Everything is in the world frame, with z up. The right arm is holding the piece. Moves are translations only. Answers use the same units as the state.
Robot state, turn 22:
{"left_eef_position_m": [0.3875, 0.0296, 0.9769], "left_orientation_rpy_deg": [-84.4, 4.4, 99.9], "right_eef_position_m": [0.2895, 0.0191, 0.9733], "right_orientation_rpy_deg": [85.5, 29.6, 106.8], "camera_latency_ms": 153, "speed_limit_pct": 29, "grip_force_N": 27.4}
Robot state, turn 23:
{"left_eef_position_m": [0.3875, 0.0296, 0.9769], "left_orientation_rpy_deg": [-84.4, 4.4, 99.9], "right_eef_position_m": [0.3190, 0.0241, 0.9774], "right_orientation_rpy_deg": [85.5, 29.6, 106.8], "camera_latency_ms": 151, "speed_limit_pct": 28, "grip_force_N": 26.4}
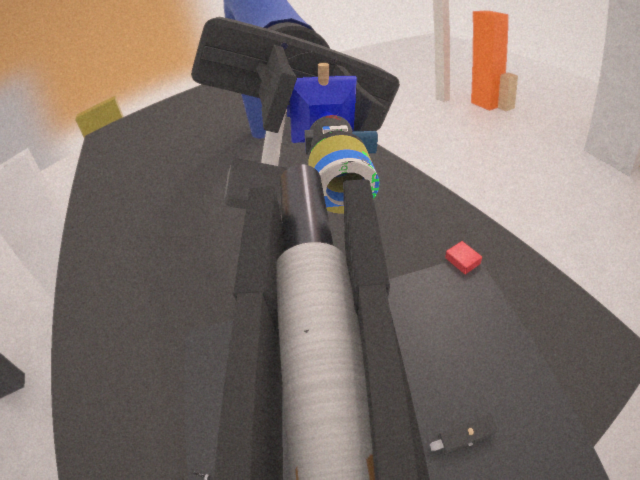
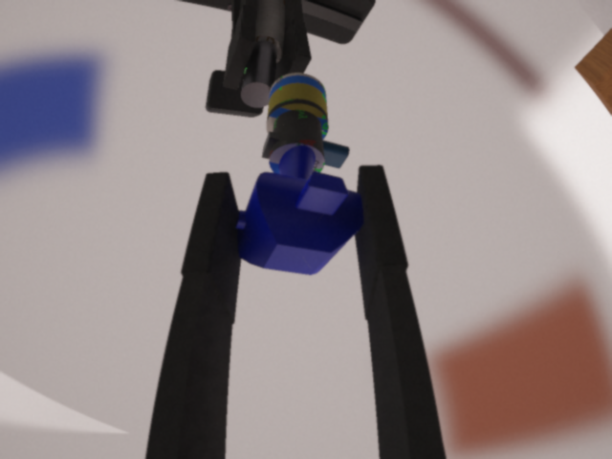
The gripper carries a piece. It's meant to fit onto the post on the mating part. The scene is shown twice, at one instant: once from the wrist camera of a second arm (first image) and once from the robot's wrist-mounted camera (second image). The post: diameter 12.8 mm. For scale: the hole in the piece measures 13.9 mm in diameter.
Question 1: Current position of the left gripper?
[0.3875, 0.0296, 0.9769]

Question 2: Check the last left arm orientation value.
[-84.4, 4.4, 99.9]
